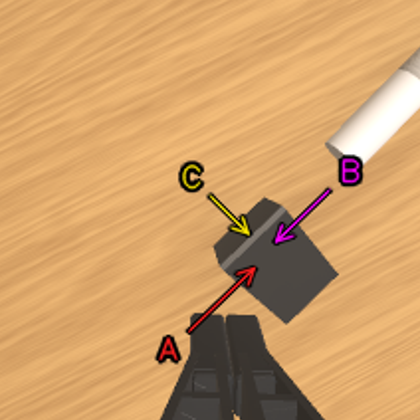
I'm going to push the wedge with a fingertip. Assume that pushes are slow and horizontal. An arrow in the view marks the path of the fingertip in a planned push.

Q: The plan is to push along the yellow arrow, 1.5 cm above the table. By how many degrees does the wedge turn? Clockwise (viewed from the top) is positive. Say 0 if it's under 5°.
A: 0
